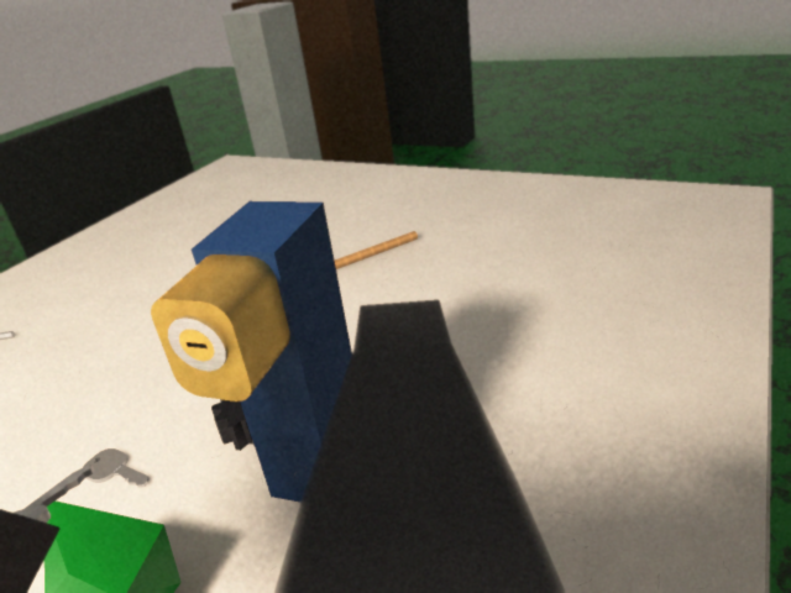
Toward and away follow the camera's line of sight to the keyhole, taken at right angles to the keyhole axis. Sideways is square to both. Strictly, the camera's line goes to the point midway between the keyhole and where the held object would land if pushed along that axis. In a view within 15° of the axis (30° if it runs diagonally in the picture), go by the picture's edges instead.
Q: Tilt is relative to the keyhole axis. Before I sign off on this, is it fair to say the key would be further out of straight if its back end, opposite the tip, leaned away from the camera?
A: No
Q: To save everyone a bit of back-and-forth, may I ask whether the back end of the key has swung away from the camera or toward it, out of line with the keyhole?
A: Toward
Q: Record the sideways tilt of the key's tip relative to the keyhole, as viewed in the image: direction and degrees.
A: Right, 9°
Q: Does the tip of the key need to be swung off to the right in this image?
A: No.
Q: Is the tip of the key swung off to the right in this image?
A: Yes.
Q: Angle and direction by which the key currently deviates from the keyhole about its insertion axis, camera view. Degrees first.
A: 18° counterclockwise
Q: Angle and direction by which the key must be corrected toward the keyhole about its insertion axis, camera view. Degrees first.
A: 18° clockwise
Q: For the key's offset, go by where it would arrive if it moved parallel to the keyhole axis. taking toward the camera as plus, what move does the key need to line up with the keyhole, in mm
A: +20 mm
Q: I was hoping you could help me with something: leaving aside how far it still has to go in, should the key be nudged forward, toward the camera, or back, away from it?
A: forward
